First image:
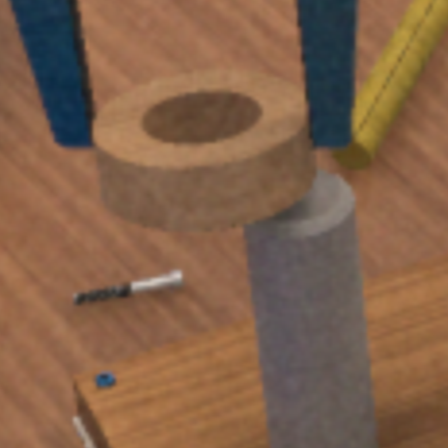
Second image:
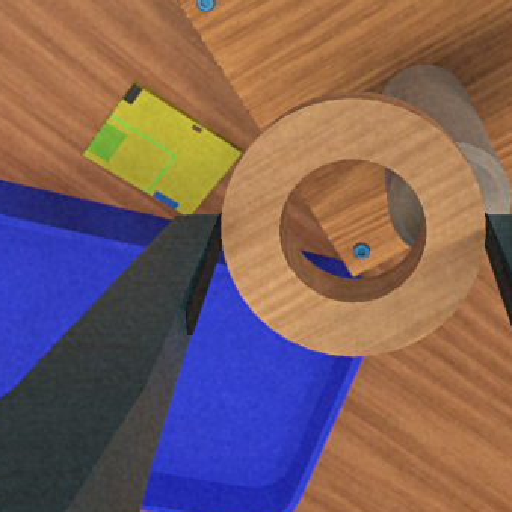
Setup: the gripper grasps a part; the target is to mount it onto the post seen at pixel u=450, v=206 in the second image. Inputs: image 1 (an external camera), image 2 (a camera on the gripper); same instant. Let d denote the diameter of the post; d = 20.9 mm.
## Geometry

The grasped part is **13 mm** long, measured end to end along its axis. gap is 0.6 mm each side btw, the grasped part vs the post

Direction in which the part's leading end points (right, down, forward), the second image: [0.03, -0.24, 0.97]
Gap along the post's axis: 3 mm
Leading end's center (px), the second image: (354,213)
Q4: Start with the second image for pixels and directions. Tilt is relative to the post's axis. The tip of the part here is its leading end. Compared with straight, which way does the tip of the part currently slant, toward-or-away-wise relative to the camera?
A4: Away from the camera
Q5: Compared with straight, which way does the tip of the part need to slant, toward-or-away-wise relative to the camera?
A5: Toward the camera
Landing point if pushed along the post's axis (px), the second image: (354,207)
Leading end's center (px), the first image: (208,180)
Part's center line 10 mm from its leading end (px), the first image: (203,131)
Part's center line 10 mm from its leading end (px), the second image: (353,227)
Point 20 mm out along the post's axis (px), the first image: (286,103)
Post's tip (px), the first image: (296,194)
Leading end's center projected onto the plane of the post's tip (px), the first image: (210,194)
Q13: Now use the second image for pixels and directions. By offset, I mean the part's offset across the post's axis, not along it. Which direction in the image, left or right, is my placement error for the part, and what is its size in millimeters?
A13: Left, 16 mm
